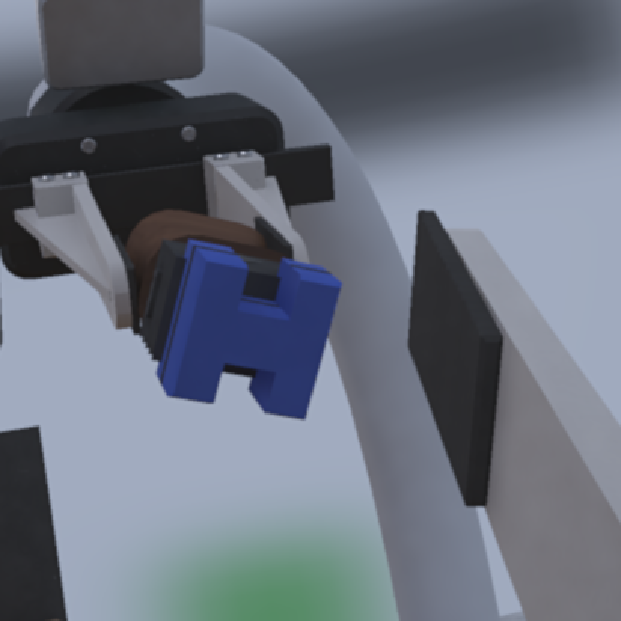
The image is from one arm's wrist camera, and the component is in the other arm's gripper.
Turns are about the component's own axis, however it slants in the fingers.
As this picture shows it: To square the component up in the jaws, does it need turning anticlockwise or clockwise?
anticlockwise
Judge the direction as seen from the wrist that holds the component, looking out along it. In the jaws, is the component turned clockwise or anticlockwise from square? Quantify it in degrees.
19.6° anticlockwise
